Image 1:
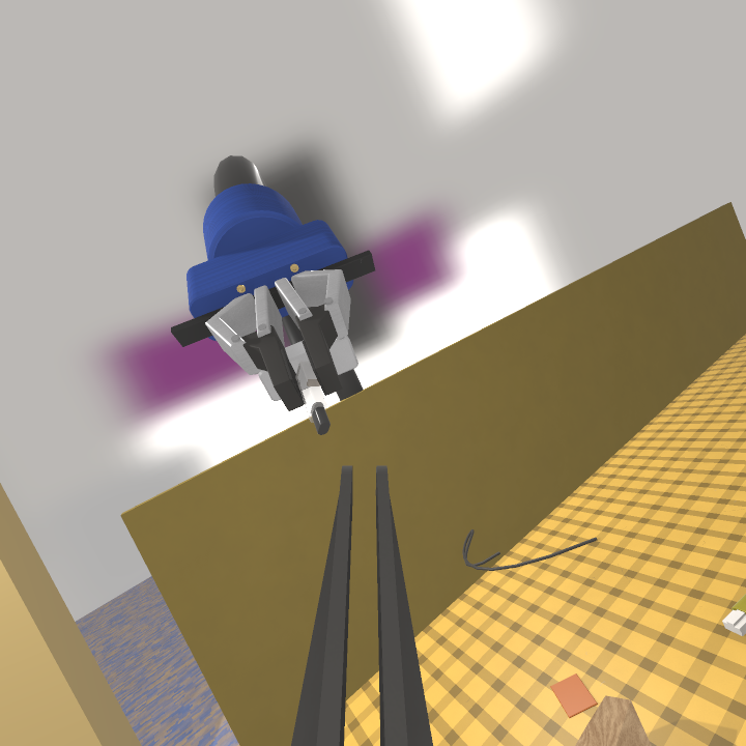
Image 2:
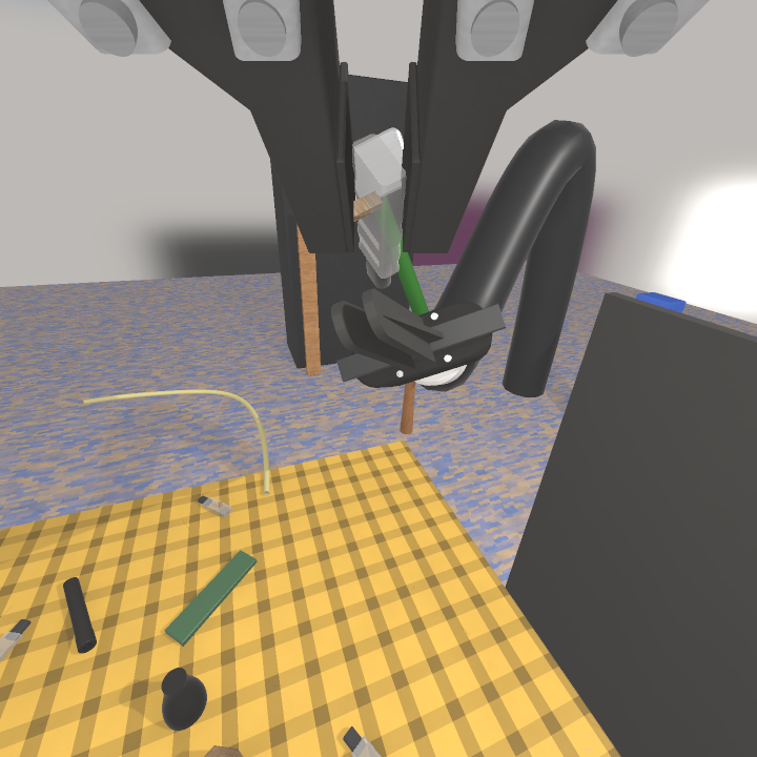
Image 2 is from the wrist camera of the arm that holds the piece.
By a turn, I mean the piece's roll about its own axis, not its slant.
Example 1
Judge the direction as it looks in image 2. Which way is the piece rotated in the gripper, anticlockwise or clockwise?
Anticlockwise
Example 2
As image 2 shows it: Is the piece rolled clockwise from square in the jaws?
No
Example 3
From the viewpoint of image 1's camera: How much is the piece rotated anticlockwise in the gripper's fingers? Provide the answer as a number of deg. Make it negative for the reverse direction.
-31
